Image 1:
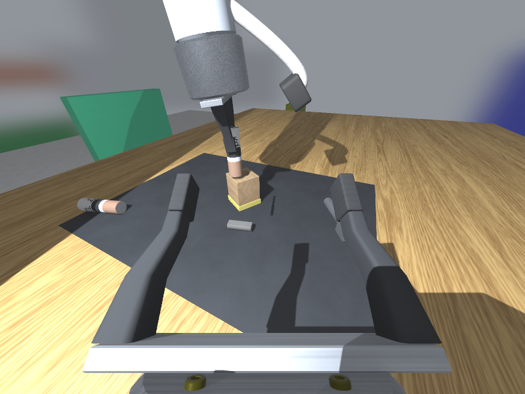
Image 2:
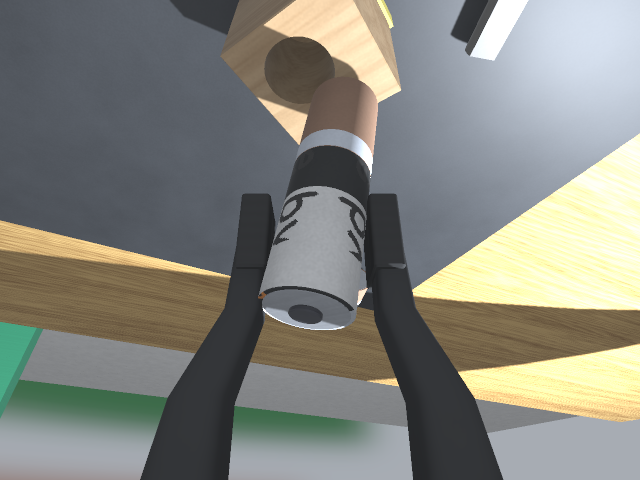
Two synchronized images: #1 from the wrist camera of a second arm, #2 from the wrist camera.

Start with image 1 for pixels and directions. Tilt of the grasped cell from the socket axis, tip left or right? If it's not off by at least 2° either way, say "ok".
ok
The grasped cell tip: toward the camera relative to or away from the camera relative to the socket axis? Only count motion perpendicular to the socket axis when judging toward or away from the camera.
toward
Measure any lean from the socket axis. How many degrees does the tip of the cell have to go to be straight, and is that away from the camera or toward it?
8°, away from the camera
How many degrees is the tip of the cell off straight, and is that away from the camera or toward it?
8°, toward the camera
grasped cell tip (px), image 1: (236, 175)
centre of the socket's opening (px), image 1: (242, 173)
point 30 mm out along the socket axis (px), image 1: (241, 155)
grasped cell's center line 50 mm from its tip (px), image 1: (232, 142)
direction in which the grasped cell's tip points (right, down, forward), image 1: [0.04, 0.89, 0.45]
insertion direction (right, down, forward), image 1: [0.01, 0.83, 0.56]
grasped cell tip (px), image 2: (344, 106)
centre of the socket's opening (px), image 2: (299, 72)
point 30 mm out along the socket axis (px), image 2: (293, 136)
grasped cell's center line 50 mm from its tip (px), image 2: (320, 235)
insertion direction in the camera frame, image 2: [0.03, -0.81, 0.59]
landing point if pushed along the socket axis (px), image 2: (344, 98)
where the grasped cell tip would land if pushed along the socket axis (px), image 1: (236, 177)
